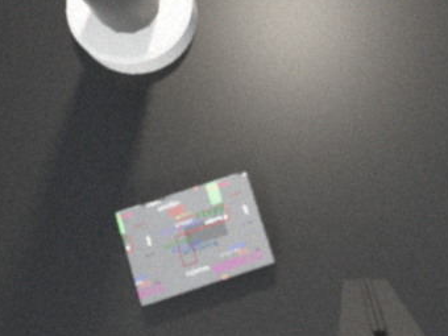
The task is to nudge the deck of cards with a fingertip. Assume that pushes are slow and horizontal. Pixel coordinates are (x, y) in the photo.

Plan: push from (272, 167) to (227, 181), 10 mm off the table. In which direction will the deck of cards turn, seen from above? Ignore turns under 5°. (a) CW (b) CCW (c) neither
b
